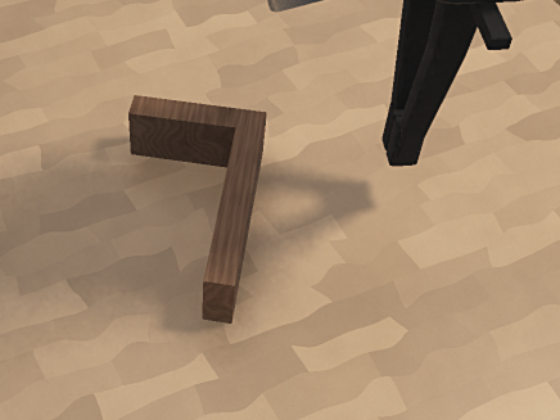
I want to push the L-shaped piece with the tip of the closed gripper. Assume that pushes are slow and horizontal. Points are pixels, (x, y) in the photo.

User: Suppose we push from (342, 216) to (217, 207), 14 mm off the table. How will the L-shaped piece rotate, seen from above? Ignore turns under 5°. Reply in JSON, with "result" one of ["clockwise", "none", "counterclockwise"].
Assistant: {"result": "clockwise"}
